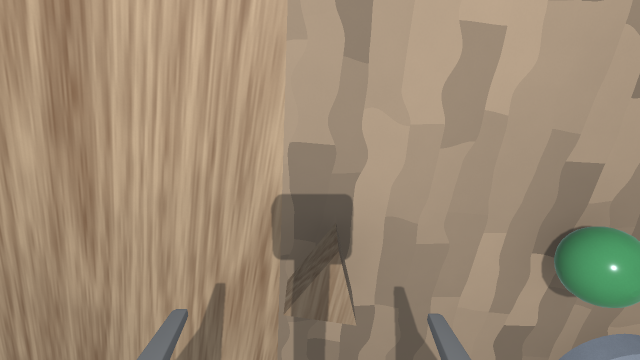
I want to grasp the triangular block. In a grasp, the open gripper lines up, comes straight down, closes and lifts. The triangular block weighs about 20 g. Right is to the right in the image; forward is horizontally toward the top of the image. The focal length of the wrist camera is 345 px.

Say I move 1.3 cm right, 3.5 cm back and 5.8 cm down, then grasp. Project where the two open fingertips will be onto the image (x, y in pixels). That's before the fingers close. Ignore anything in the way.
[251, 284] and [413, 287]

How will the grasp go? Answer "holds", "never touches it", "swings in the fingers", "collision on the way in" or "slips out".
holds

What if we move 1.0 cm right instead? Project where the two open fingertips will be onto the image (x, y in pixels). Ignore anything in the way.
[211, 312] and [450, 316]
